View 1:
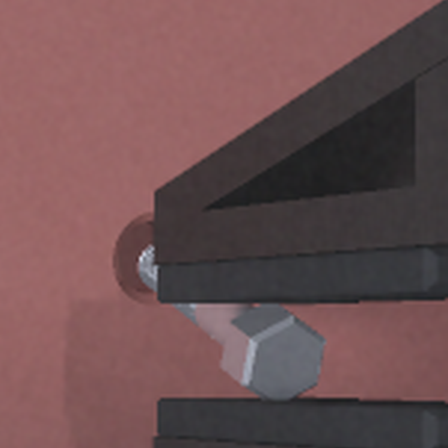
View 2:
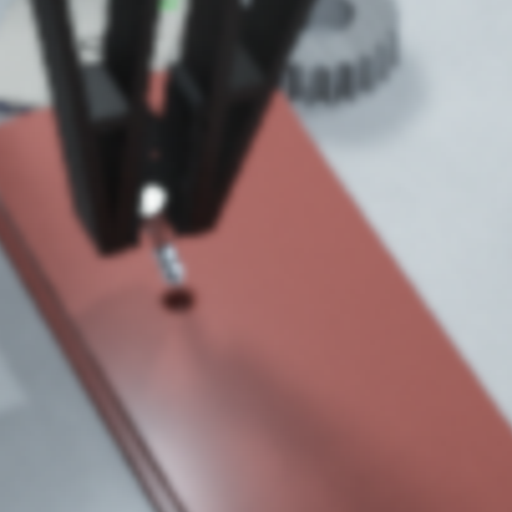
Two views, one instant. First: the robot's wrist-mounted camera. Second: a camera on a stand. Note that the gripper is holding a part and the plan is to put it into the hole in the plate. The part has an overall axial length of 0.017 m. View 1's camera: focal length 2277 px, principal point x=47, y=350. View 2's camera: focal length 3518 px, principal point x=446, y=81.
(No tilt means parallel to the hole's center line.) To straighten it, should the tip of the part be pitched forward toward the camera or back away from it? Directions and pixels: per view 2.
The tip should be pitched forward toward the camera.

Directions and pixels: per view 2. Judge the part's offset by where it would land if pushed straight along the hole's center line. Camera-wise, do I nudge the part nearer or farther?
nearer

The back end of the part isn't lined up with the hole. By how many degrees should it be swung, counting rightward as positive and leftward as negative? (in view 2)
+11.6°
